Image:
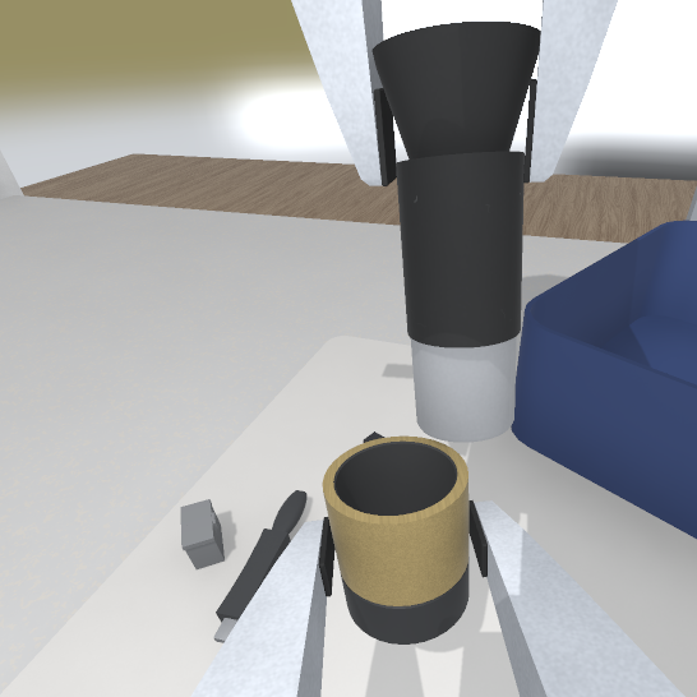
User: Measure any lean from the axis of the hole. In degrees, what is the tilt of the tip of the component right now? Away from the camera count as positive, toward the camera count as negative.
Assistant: -5°
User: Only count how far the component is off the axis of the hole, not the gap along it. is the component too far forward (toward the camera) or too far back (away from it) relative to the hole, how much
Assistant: too far back, 17.8 mm
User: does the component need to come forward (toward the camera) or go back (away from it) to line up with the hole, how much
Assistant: forward, 17.8 mm
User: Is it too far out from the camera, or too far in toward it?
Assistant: Too far out from the camera, 17.8 mm.
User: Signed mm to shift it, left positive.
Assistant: 17.0 mm
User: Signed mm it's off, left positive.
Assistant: -17.0 mm
